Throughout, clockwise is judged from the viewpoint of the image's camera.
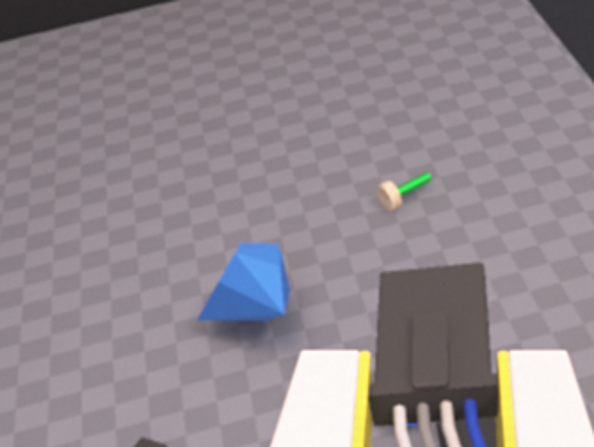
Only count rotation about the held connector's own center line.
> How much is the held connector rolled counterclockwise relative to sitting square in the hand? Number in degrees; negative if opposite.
7
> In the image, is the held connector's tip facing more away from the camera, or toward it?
Away
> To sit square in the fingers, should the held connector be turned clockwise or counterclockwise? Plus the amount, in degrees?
7° clockwise
